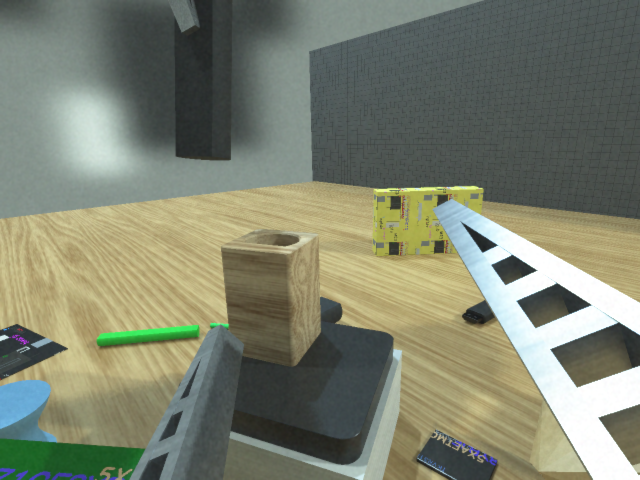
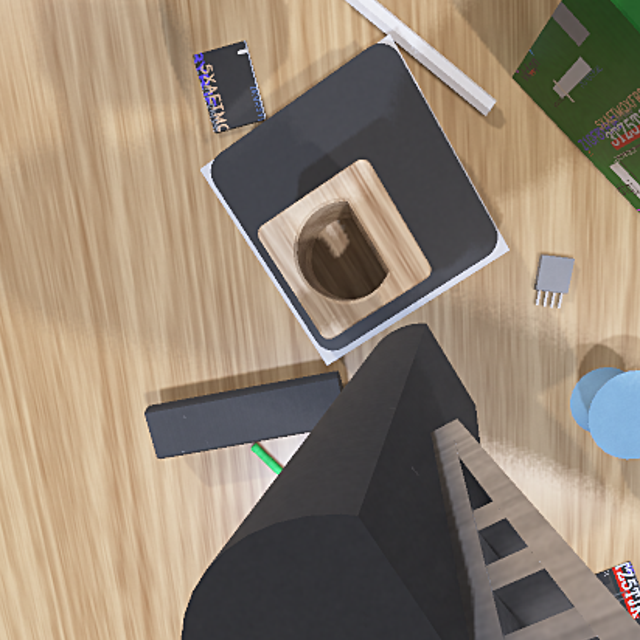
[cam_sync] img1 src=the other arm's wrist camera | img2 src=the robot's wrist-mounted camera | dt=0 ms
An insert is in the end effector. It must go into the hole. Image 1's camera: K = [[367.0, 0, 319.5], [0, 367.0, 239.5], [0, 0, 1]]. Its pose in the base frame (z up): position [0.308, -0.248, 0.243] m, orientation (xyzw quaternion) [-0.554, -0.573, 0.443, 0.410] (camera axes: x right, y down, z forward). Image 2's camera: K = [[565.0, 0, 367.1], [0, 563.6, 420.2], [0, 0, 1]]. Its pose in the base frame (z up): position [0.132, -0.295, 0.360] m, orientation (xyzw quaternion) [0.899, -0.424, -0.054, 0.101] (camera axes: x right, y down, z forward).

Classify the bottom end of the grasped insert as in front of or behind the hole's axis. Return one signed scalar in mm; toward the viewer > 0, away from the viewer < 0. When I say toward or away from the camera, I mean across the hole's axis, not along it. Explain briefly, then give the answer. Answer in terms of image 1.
Tip at (203, 158), hole at (272, 239)
Gap along the axis ≈ 39.5 mm
Pushed straight in, it lands at (211, 234)
Its miss has a component of 10.0 px away from the viewer
Scale that way ≈ 0.49 px/mm
Offset = 10.0 / 0.49 = 20.4 mm
Answer: -20.4

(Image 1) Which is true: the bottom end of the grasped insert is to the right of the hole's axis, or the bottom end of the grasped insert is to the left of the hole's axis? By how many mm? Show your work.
Tip at (203, 158), hole at (272, 239)
Gap along the axis ≈ 39.5 mm
Pushed straight in, it lands at (211, 234)
Its miss has a component of 59.7 px to the left
Scale that way ≈ 1.99 px/mm
Offset = 59.7 / 1.99 = 30.0 mm
Answer: left, 30.0 mm

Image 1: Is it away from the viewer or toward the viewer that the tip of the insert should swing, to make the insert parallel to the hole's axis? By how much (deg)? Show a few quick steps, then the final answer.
If it were straight, the insert would be seen about 87° from end-on
It's seen about 94° from end-on
Its back end leans 94 - 87 = 7° away from the viewer, so its tip points toward the viewer
Answer: away, 7 degrees

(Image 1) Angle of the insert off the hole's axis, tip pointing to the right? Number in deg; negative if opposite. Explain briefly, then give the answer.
Tip at (203, 158)
50 mm back along its center line: (203, 52)
If it were straight, that would be at (192, 48)
The difference has a component of 10.1 px to the right
At about 2.2 px/mm, that's 10.1 / 2.2 = 4.6 mm
Its back end leans asin(4.6 / 50) = 5° that way, so its tip points to the left
Answer: -5
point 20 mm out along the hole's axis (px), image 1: (269, 199)
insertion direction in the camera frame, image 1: [0.02, 0.96, 0.27]
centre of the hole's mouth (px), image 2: (344, 252)
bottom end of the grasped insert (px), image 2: (422, 381)
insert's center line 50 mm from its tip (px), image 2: (402, 464)
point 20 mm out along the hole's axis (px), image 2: (340, 247)
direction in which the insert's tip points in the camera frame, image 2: [0.15, -0.30, 0.94]
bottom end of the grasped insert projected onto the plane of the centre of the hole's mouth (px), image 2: (411, 360)

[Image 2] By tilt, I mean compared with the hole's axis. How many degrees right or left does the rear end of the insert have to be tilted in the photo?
8° right.

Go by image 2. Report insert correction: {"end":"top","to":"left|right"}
{"end":"top","to":"right"}
